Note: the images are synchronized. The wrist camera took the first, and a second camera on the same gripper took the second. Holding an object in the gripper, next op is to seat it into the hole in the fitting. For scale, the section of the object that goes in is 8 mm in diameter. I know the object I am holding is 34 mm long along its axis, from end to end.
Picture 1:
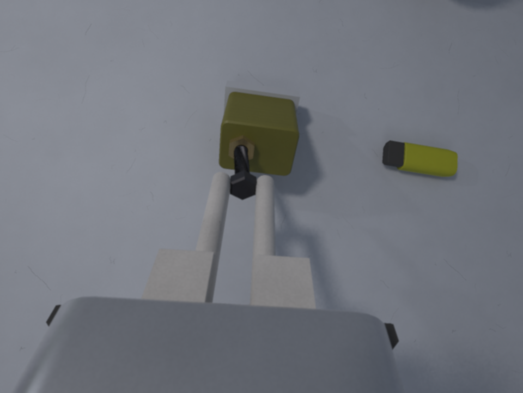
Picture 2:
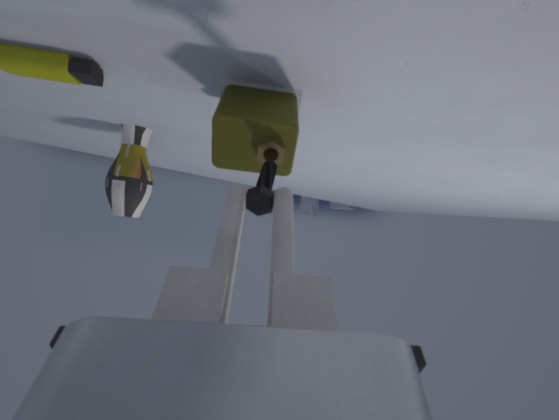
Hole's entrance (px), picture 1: (241, 151)
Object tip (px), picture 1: (240, 151)
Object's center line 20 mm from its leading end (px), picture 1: (242, 172)
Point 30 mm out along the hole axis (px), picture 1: (237, 181)
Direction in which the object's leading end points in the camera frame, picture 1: [-0.09, -0.65, 0.76]
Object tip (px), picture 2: (270, 166)
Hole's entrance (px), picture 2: (270, 154)
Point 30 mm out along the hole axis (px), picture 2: (268, 187)
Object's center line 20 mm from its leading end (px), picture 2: (263, 187)
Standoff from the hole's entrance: 6 mm
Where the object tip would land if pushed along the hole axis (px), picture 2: (270, 160)
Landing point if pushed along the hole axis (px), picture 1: (241, 145)
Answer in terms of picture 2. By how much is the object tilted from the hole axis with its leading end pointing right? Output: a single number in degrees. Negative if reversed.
6
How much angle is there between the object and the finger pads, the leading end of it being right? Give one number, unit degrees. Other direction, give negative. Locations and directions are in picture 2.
6
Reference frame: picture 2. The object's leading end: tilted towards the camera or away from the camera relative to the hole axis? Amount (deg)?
1° away
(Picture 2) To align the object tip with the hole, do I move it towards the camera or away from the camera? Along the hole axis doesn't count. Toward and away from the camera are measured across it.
Towards
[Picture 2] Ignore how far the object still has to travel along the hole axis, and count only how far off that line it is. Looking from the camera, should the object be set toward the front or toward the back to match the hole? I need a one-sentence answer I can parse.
It should be set toward the front.
